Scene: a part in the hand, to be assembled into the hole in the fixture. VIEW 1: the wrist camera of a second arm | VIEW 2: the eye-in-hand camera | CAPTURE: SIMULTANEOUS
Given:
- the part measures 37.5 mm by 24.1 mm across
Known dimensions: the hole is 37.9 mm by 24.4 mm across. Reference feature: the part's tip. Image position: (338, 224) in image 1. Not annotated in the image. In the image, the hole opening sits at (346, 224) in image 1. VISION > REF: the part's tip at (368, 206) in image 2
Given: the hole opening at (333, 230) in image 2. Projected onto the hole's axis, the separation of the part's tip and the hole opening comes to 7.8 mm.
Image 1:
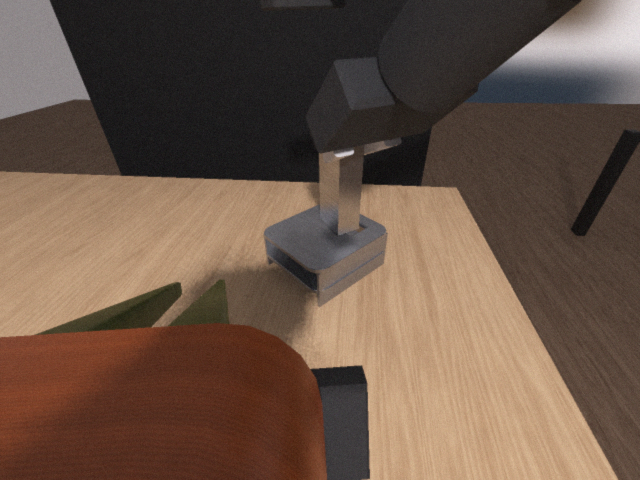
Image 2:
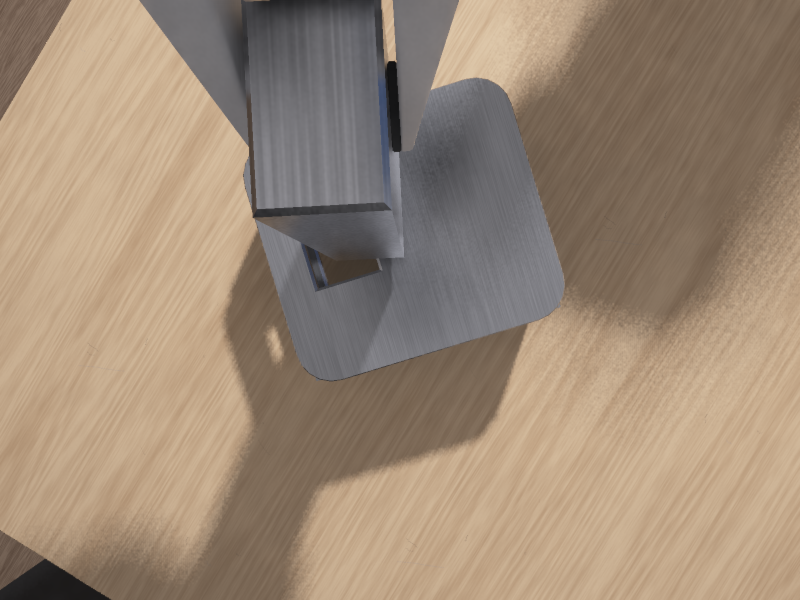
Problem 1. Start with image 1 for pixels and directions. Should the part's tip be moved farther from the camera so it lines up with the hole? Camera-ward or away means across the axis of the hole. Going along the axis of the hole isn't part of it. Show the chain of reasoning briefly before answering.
Image 1: leading end at (338, 224), hole at (346, 224)
Image 2: leading end at (368, 206), hole at (333, 230)
Let g be the gap along the axis, d the offset away from image 1's camera, and s the offset to the right in image 1
s ≈ -8.4 mm
In image 1 it looks -0.4 mm out along the axis: 0.85 g + 0.53 d + 0.01 s = -0.4
In image 2 it looks -14.5 mm across the axis (down is positive): 0.98 d + 0.2 s = -14.5
Solving: g = 7.8 mm, d = -13.1 mm
So: yes

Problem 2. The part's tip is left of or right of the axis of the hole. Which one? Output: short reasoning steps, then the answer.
Leading end at (338, 224), hole at (346, 224)
Gap along the axis ≈ 7.8 mm
Pushed straight in, it lands at (338, 230)
Its miss has a component of 7.9 px left
Scale that way ≈ 0.94 px/mm
Offset = 7.9 / 0.94 = 8.4 mm
So: left

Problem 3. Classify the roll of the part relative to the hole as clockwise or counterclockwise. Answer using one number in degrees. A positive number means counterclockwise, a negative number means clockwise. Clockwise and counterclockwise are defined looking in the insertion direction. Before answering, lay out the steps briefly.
Across its leading end, its midline runs from (329, 227) to (347, 221)
Matched to the hole, that would run from (331, 228) to (346, 220)
So it's rolled about 14° clockwise
So: -14

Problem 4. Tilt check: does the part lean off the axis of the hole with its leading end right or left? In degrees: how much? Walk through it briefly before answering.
Leading end at (338, 224)
50 mm back along its center line: (339, 179)
If it were straight, that would be at (339, 179)
The difference has a component of 0.0 px left
At about 1.06 px/mm, that's 0.0 / 1.06 = 0.0 mm
Its back end leans asin(0.0 / 50) = 0° that way
So: 0°

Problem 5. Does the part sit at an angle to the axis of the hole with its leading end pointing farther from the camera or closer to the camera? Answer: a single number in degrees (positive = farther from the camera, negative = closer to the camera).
0

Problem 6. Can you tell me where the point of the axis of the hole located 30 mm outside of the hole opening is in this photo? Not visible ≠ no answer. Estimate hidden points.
(347, 199)

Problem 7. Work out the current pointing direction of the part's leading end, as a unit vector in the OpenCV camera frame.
[0.02, 0.82, 0.58]

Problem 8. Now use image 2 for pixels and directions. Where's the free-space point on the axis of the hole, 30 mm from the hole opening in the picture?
(317, 216)

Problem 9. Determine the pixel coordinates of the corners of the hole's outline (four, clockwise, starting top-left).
(287, 191), (349, 172), (379, 269), (317, 288)

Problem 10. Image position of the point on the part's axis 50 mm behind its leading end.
(349, 169)

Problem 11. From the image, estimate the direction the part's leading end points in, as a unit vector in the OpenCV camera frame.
[0.02, -0.01, 1.00]

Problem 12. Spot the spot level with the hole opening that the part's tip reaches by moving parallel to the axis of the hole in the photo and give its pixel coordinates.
(370, 210)
